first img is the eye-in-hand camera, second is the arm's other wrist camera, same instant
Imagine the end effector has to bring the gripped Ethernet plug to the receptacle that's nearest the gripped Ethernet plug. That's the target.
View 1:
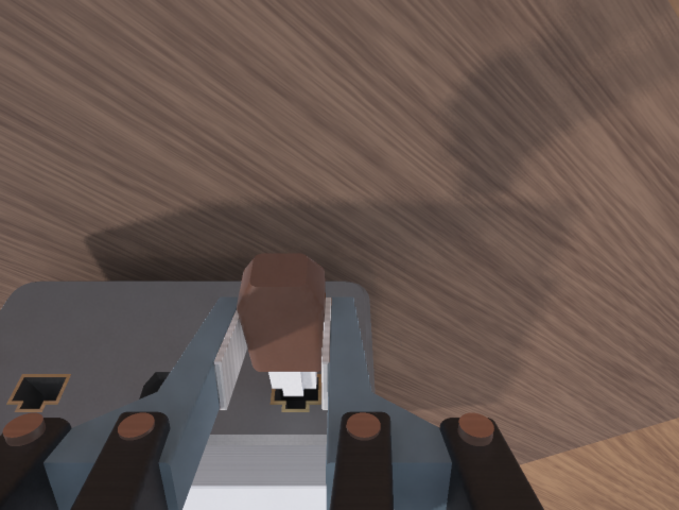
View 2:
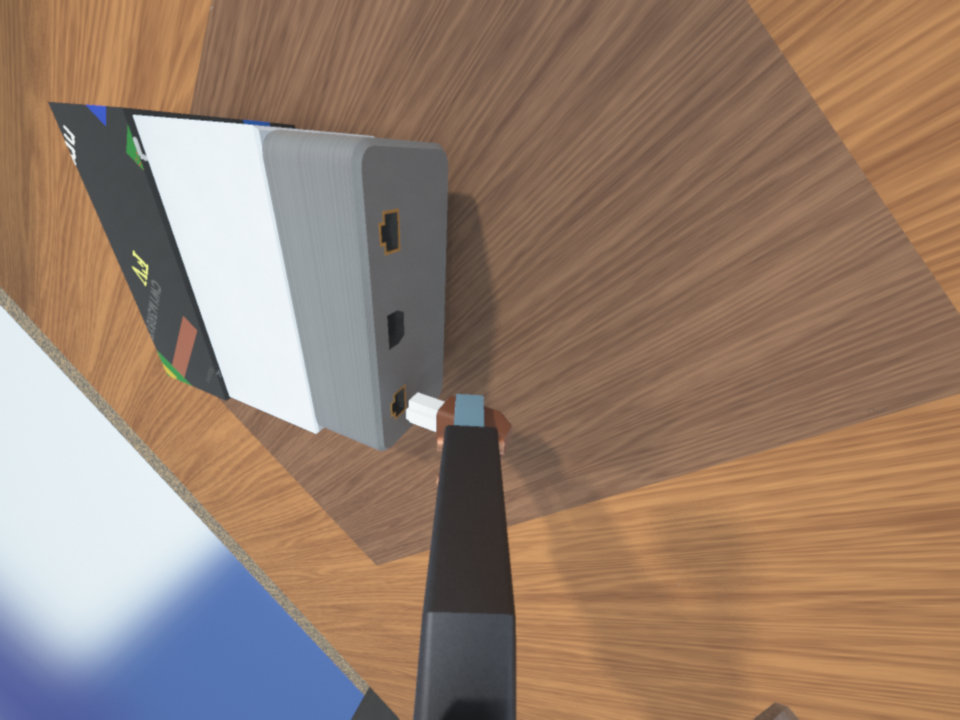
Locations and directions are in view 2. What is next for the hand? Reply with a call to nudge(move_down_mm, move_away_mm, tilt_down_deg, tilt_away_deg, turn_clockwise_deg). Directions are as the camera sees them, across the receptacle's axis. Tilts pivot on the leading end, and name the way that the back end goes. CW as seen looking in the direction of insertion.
nudge(0.0, 0.0, 0, 0, 0)
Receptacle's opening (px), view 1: (296, 389)
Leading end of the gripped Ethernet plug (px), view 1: (295, 377)
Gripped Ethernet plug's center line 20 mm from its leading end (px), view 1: (289, 335)
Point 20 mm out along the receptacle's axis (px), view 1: (291, 351)
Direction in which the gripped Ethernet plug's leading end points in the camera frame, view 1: [0.00, 0.69, 0.73]
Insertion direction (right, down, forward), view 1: [0.00, 0.68, 0.73]
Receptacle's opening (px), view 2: (399, 402)
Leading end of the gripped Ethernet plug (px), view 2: (413, 407)
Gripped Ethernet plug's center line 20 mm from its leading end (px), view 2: (454, 421)
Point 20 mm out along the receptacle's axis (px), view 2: (439, 416)
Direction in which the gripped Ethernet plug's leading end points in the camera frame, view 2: [-0.91, -0.27, 0.31]
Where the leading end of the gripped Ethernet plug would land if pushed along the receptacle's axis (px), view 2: (399, 402)
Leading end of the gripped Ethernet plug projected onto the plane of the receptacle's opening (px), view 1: (296, 389)
